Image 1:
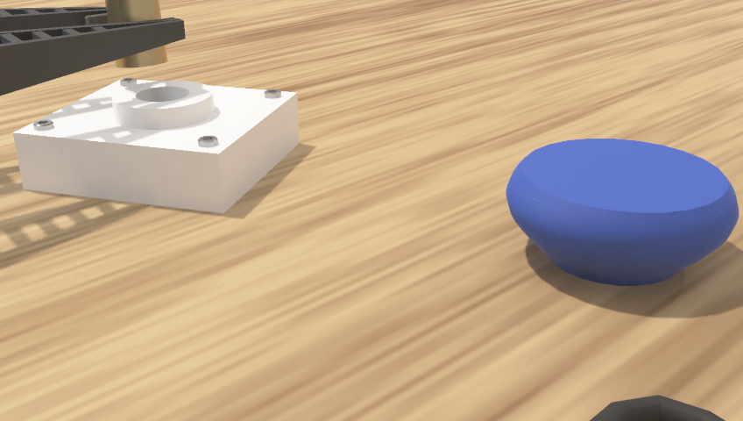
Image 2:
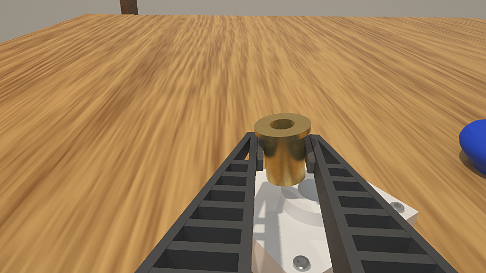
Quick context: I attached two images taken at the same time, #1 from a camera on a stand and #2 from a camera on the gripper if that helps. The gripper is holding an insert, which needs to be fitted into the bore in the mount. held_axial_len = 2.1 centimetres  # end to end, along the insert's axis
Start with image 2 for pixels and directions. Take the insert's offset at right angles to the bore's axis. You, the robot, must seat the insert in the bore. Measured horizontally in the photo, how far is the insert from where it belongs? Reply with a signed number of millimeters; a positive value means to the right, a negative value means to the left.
-12 mm

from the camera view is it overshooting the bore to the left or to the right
to the left

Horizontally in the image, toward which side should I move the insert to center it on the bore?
The right.

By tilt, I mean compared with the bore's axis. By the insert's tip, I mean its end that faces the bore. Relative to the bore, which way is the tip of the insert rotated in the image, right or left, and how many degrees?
Right, 7 degrees
